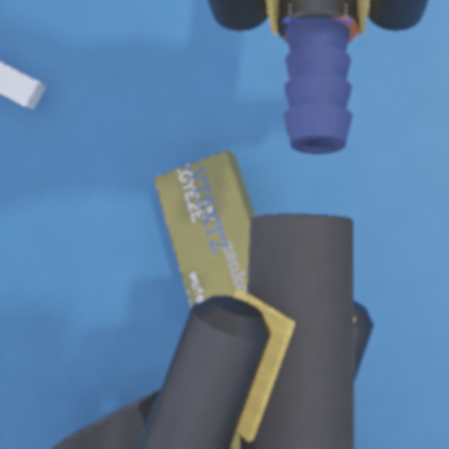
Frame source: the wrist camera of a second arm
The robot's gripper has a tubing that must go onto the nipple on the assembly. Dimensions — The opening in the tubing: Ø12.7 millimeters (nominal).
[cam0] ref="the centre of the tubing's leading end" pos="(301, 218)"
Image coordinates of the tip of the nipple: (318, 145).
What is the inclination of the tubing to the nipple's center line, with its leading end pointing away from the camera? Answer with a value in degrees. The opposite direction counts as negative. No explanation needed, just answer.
-9
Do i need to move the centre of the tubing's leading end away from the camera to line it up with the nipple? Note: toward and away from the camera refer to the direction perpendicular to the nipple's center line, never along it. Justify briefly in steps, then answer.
Leading end at (301, 218), nipple at (318, 145)
Gap along the axis ≈ 14.1 mm
Pushed straight on, it lands at (302, 132)
Its miss has a component of 13.1 px towards the camera
Scale that way ≈ 2.09 px/mm
Offset = 13.1 / 2.09 = 6.3 mm
So: Yes
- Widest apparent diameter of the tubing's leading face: 103 px
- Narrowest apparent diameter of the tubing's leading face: 9 px
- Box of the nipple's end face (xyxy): [290, 135, 345, 154]
